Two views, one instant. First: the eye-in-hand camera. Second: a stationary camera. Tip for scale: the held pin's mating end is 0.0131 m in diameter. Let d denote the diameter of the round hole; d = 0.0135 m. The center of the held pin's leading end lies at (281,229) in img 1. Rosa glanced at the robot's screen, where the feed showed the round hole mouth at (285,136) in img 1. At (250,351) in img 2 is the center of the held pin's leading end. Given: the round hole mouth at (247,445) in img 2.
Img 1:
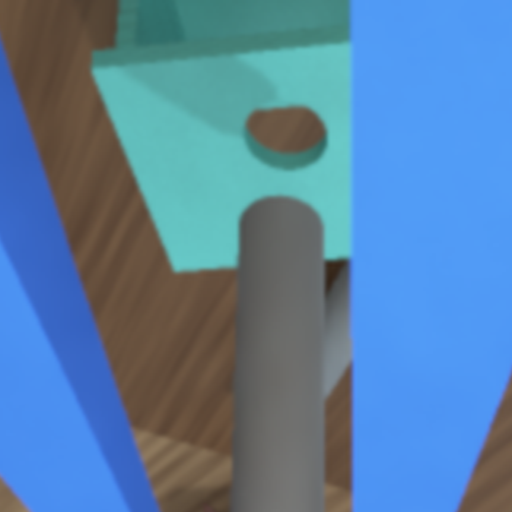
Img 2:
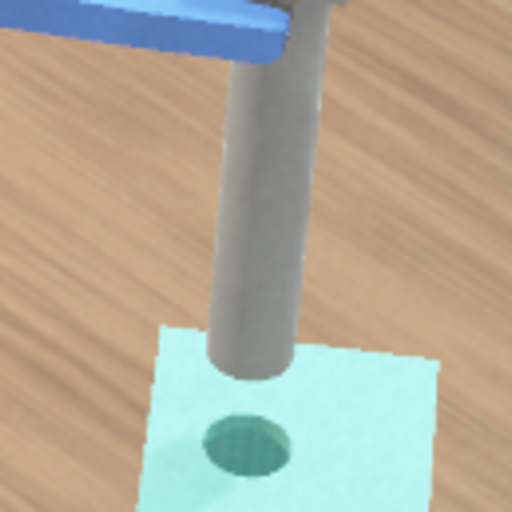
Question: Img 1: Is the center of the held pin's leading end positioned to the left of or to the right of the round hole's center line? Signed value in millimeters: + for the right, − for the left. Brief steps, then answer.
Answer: Tip at (281,229), round hole at (285,136)
Gap along the axis ≈ 19.2 mm
Pushed straight in, it lands at (284,128)
Its miss has a component of 1.5 px to the left
Scale that way ≈ 6.35 px/mm
Offset = 1.5 / 6.35 = 0.2 mm
Answer: -0.2

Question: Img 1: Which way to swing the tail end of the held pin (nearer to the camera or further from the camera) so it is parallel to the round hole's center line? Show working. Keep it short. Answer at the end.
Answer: Tip at (281,229)
30 mm back along its center line: (279,395)
If it were straight, that would be at (276,399)
The difference has a component of 3.8 px nearer to the camera
At about 4.06 px/mm, that's 3.8 / 4.06 = 0.9 mm
Its tail end leans asin(0.9 / 30) = 2° that way, so its tip points further from the camera
Answer: further

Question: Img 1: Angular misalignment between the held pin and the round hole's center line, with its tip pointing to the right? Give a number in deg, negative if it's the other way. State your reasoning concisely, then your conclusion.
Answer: Tip at (281,229)
30 mm back along its center line: (279,395)
If it were straight, that would be at (276,399)
The difference has a component of 3.1 px to the right
At about 6.91 px/mm, that's 3.1 / 6.91 = 0.4 mm
Its tail end leans asin(0.4 / 30) = 1° that way, so its tip points to the left
Answer: -1

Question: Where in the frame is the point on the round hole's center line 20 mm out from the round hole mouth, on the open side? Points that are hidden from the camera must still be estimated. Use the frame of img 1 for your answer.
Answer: (282,240)

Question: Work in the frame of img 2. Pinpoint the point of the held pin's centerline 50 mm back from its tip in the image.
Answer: (275,85)

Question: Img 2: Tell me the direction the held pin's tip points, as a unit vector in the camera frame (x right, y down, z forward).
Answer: [0.01, 0.75, 0.67]

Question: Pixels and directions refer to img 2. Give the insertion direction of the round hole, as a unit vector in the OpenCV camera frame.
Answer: [-0.01, 0.73, 0.68]

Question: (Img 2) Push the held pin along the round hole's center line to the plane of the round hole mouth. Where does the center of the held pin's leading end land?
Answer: (237,443)

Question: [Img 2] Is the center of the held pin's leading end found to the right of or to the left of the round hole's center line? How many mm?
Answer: left, 1.5 mm

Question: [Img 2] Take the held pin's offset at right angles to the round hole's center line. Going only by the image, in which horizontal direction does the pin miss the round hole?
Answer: Leftward
